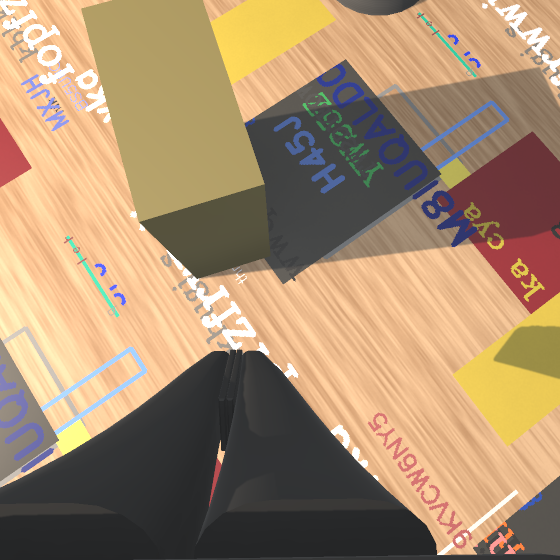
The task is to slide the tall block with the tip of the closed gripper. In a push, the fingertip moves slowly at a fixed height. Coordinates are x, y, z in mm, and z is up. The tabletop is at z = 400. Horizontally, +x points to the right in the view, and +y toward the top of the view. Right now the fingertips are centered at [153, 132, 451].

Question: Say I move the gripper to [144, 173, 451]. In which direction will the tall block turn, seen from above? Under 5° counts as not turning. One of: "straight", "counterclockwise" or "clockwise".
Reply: straight

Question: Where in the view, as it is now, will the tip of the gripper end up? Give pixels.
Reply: [201, 209]
